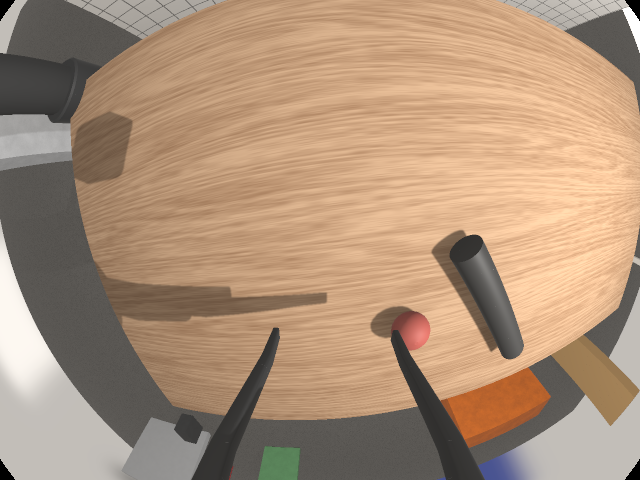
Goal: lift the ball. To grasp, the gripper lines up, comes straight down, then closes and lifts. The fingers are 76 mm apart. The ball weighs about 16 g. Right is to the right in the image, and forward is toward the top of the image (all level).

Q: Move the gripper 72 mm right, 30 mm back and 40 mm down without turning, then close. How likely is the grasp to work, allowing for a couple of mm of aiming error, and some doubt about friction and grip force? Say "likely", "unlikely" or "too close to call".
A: too close to call
